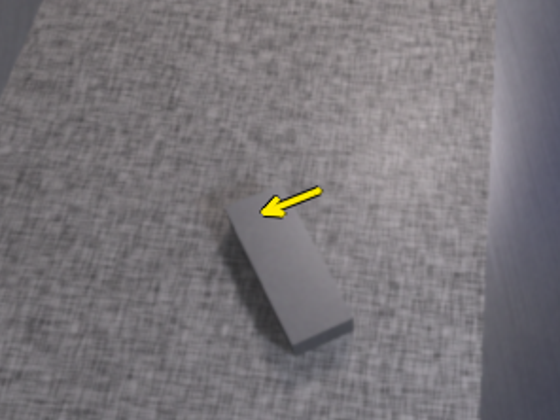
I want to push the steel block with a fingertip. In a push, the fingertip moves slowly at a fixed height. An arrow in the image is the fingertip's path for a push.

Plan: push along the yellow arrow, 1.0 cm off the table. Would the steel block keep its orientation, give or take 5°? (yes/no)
no
